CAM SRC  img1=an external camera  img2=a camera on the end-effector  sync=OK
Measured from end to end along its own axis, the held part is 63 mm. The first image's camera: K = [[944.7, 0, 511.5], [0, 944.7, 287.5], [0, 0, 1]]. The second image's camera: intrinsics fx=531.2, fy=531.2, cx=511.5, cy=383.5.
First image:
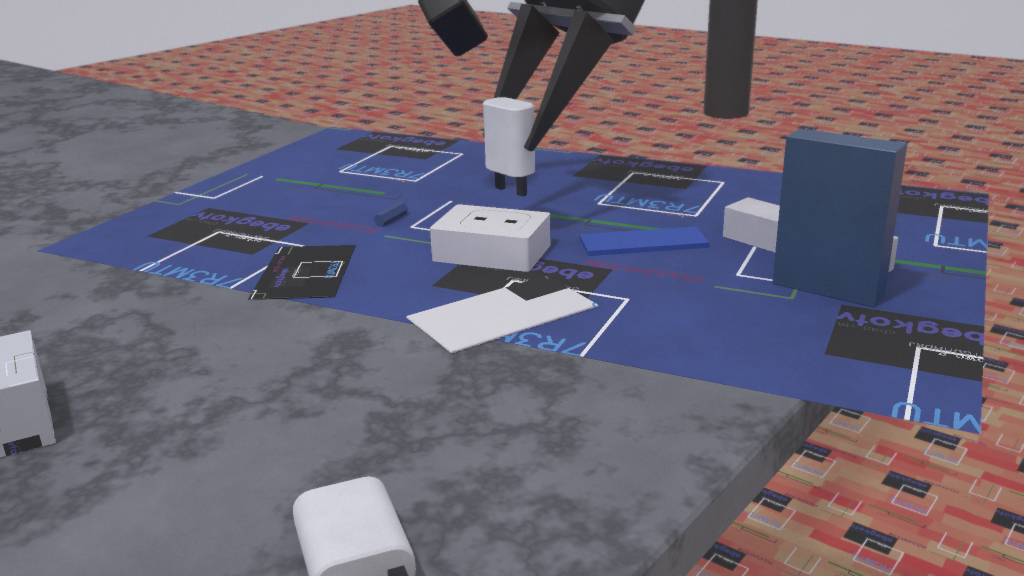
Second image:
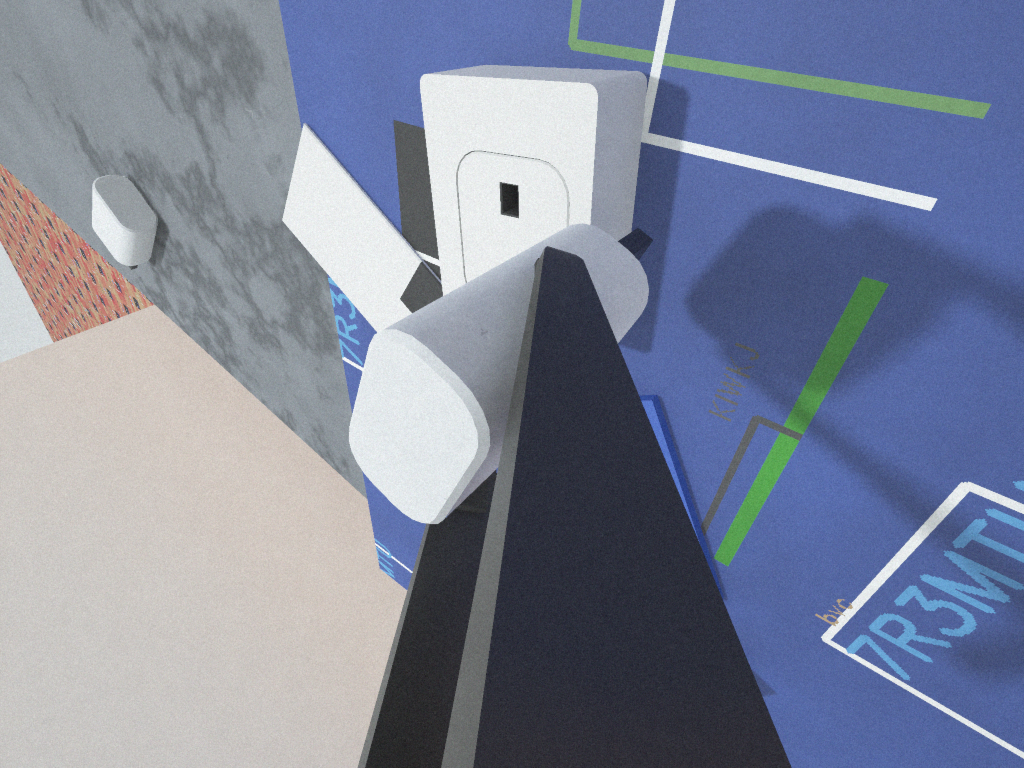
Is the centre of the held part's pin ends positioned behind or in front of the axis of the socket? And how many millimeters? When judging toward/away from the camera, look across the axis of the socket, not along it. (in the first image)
32.1 mm behind
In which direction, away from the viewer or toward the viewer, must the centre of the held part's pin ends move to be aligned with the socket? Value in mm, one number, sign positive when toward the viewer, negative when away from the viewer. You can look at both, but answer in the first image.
32.1
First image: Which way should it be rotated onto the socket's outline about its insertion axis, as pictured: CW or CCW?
CCW
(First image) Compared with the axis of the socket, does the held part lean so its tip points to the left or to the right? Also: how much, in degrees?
0 degrees
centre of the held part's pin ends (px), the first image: (511, 192)
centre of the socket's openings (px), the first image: (495, 219)
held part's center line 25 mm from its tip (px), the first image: (509, 157)
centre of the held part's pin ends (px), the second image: (612, 283)
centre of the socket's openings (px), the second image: (510, 242)
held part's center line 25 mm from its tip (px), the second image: (550, 330)
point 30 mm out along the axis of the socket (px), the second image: (431, 284)
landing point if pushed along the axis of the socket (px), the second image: (629, 269)
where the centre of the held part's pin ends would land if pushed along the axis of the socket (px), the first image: (511, 203)
